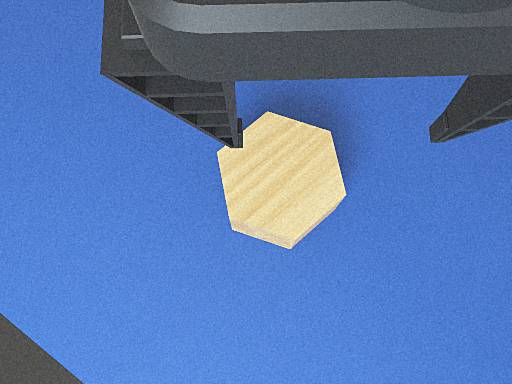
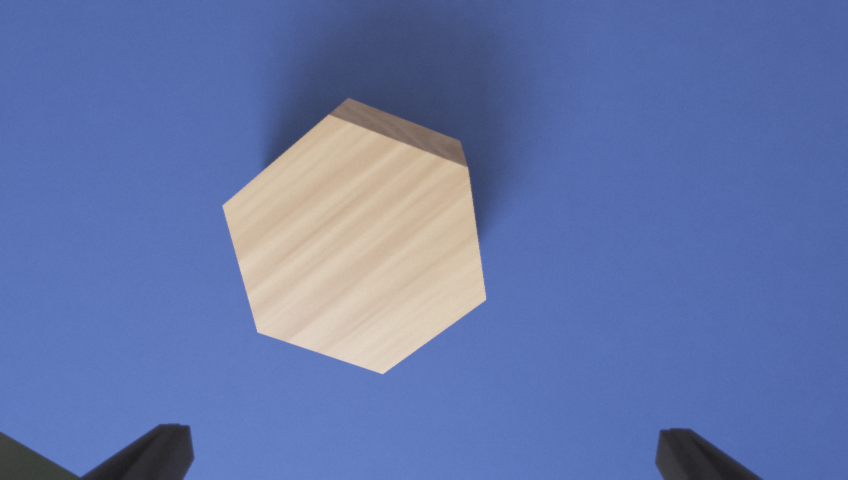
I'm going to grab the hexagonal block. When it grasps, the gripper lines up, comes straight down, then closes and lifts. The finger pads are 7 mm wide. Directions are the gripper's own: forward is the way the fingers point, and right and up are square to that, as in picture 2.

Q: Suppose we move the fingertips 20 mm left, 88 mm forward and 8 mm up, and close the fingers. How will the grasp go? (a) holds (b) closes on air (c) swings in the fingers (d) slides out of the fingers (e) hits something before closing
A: a

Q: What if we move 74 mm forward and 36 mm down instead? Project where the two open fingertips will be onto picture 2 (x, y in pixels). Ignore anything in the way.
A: (295, 385) and (555, 387)
